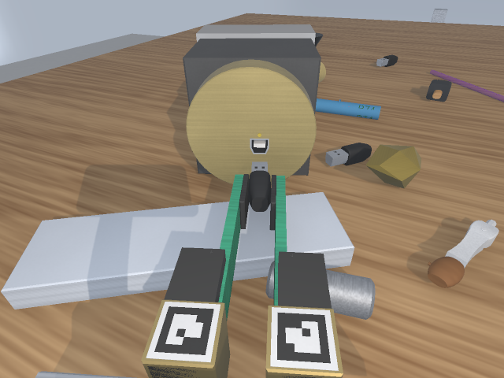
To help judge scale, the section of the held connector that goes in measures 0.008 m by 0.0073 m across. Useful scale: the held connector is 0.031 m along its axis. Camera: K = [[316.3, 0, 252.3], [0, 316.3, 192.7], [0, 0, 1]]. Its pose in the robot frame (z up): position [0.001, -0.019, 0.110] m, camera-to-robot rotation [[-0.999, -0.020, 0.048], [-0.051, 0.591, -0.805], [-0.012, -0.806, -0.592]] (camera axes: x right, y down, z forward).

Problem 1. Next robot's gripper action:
Move the held connector 0.7 mm to the left and 7.0 mm toward the viewer. Then guide it straight in.
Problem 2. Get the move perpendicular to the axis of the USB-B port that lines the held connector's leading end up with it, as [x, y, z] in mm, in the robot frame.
[0.4, 0.0, 7.1]
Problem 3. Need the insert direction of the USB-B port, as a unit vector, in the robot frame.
[0.00, -1.00, 0.00]
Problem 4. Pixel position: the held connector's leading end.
x=259, y=167
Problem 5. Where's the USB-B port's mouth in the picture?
x=259, y=146
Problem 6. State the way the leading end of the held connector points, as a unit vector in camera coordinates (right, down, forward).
[0.01, -0.59, 0.81]
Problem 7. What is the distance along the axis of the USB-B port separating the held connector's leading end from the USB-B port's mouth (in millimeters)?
10.2
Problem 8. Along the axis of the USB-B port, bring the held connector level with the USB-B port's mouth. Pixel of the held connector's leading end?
x=260, y=157
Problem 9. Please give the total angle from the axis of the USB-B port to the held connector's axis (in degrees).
2
